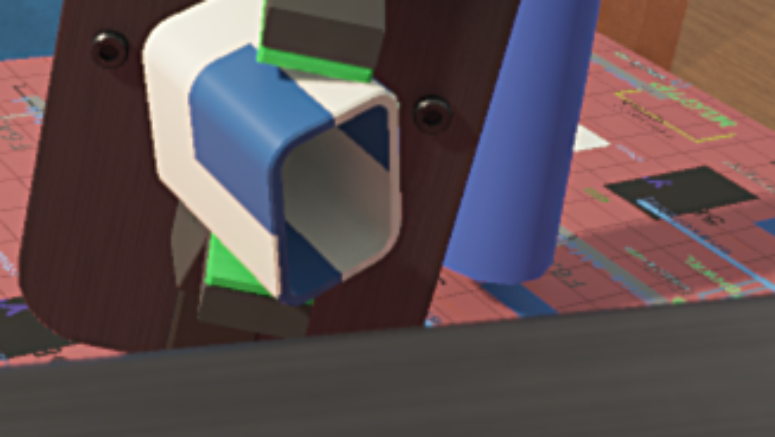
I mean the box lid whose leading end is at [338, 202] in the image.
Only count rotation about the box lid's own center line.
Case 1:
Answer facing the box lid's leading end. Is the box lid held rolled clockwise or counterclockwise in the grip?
counterclockwise
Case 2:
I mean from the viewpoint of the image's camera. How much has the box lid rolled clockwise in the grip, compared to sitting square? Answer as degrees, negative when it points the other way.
-18
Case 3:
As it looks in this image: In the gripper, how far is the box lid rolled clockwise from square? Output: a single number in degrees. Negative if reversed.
-18
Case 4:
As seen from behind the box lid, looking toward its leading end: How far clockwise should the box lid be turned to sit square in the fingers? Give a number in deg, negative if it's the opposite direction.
-18
